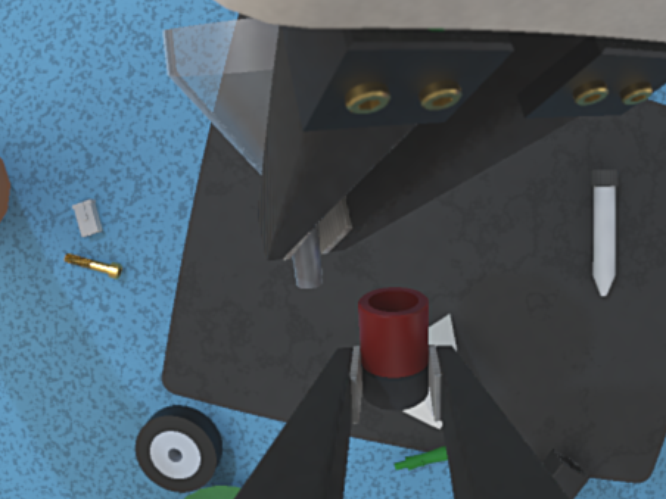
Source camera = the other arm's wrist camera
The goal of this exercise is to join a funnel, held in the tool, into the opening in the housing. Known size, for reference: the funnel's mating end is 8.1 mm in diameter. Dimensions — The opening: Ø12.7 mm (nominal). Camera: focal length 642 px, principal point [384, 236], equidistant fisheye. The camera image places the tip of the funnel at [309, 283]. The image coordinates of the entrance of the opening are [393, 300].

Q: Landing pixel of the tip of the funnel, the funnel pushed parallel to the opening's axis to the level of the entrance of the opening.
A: [311, 300]
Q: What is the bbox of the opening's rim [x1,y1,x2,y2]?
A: [368, 290, 418, 311]
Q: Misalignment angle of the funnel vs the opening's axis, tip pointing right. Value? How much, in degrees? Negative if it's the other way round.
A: 2
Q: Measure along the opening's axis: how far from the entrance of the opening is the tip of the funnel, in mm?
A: 4.8 mm
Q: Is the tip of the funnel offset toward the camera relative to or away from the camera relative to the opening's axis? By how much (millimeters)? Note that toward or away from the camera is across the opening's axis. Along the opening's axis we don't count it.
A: away, 2.6 mm
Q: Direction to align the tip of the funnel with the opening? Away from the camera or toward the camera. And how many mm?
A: toward, 2.6 mm
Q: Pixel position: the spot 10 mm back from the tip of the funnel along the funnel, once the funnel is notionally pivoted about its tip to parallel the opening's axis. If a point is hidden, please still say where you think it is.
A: [306, 245]
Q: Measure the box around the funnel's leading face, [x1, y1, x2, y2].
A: [297, 278, 322, 288]
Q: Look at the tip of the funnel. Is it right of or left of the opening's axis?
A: left
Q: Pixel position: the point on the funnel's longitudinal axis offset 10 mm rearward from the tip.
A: [305, 246]
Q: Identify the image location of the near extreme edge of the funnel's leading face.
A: [309, 288]
